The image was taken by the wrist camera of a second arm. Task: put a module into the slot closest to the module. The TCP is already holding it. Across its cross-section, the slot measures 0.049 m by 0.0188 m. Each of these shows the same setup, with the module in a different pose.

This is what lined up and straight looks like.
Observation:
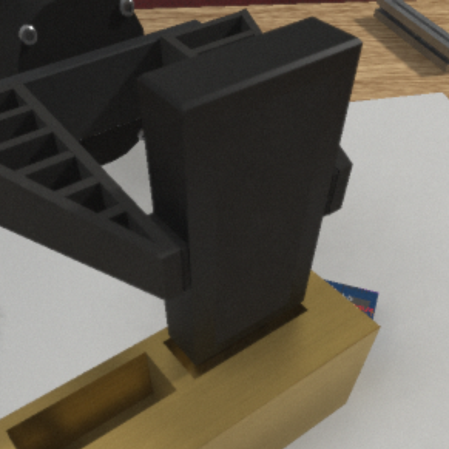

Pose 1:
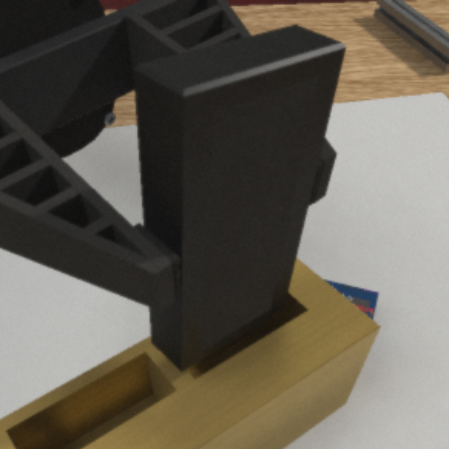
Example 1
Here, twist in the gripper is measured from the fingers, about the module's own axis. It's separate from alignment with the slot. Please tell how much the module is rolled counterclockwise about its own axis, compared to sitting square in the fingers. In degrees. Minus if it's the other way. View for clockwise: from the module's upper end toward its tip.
-1

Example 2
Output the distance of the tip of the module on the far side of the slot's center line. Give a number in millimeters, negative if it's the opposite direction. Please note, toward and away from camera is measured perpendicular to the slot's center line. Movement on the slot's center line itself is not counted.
-3.1

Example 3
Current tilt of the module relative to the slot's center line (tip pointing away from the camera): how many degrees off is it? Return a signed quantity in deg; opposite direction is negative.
-5

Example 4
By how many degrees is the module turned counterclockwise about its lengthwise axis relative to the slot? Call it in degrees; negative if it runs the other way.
4

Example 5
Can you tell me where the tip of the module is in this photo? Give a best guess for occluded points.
(220, 326)

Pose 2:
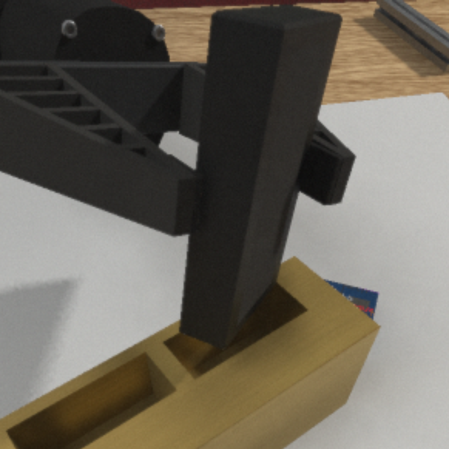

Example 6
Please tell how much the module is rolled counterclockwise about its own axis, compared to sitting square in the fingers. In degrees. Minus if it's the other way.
29

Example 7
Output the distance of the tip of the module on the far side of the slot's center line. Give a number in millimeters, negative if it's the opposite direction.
2.8

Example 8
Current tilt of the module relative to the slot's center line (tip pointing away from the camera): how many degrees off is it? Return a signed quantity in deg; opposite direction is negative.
-14

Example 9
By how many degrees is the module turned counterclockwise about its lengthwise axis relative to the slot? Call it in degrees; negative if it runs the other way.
27

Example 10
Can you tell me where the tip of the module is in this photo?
(231, 307)

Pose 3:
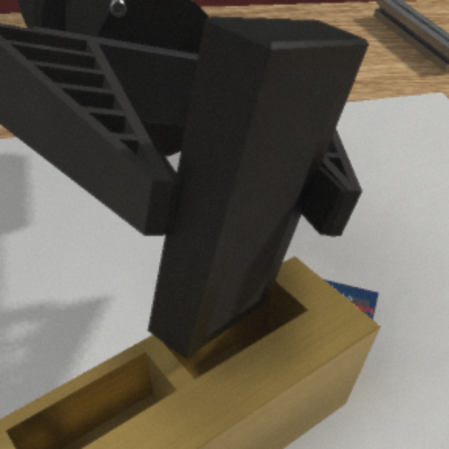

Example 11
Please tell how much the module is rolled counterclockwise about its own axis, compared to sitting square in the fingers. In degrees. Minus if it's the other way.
31

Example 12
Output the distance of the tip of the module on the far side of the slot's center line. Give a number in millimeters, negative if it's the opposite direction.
-2.3

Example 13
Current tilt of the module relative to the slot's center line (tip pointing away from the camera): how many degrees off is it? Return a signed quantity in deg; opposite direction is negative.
-11

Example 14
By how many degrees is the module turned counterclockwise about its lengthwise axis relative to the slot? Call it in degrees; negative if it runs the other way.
15

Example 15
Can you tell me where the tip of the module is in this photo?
(211, 316)

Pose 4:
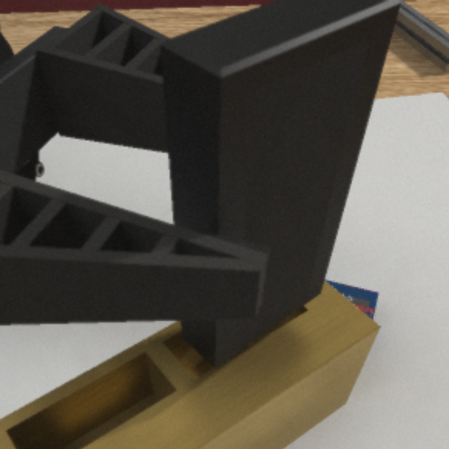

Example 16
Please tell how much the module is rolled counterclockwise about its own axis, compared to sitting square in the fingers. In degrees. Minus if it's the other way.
-28

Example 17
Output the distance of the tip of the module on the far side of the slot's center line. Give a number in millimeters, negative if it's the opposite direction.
-5.5

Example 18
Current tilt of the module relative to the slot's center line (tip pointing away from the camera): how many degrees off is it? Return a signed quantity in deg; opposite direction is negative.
0

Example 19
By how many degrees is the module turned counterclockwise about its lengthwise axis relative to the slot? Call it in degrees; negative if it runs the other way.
5

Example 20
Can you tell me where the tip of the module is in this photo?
(253, 316)

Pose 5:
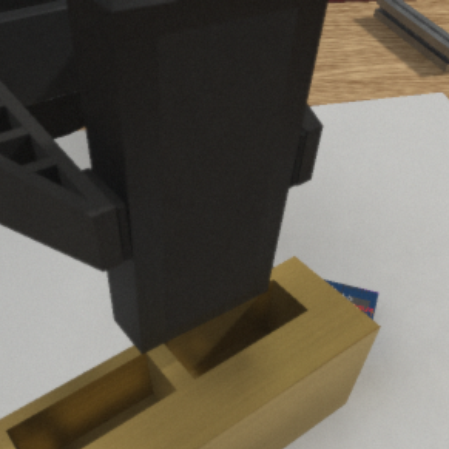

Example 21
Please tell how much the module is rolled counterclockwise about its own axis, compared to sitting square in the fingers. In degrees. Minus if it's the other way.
0

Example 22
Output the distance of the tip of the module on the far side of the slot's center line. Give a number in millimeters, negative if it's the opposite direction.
-8.0

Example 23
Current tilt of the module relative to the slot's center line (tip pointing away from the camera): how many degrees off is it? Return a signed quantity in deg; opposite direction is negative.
-3

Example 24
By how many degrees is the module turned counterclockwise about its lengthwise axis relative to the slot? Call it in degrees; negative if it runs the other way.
0

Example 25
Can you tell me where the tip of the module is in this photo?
(193, 307)
